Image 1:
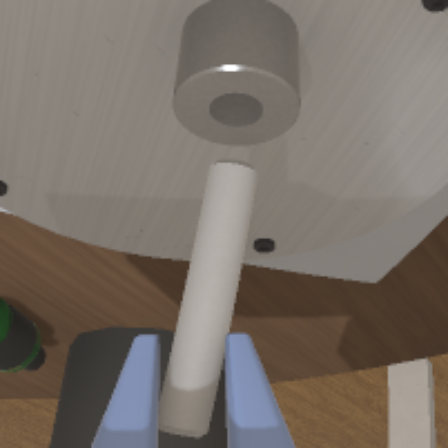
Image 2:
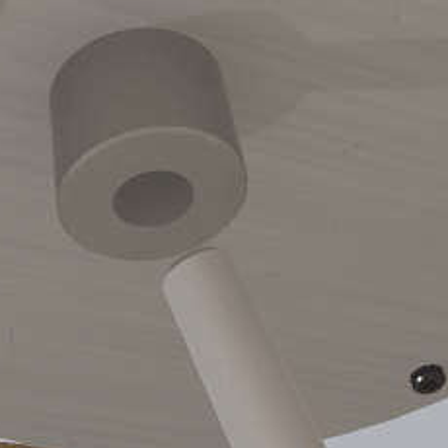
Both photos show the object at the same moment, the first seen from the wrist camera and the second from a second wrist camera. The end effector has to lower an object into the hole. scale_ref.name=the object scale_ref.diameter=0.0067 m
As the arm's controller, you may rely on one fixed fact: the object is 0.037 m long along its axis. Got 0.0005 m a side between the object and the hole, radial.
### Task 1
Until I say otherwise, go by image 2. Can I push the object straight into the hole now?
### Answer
Not yet. Swing the object's back end 14° left and 11° closer to the camera, pivoting on its tip. Shift the object 3 mm left and 1 mm closer to the camera. Then slide it straight in.
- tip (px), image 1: (234, 165)
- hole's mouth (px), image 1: (236, 110)
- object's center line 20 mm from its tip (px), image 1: (207, 307)
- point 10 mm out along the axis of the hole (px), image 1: (232, 168)
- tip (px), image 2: (193, 263)
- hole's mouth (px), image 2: (154, 199)
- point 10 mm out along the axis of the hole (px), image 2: (168, 288)
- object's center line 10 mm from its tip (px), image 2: (241, 366)
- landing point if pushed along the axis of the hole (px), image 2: (181, 197)
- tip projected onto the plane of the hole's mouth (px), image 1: (237, 121)
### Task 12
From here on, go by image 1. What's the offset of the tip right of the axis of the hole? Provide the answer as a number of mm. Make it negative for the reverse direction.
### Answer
0
